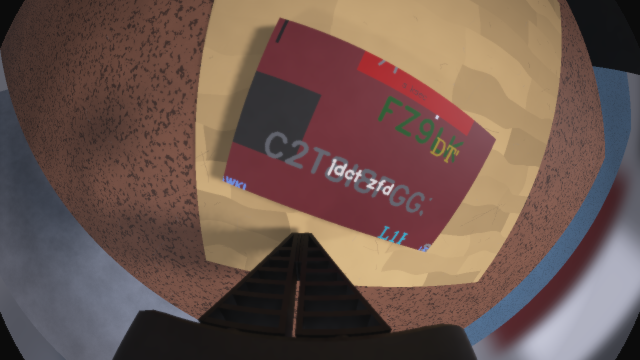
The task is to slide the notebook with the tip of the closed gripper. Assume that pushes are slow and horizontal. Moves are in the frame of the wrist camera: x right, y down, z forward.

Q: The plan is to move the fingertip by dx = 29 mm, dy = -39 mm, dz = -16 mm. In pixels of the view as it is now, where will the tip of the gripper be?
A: (355, 177)

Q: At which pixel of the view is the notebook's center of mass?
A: (372, 152)

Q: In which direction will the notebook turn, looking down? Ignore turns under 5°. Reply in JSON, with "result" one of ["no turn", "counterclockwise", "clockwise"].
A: {"result": "no turn"}

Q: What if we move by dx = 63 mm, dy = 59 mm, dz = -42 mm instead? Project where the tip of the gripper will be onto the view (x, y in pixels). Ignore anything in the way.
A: (414, 354)
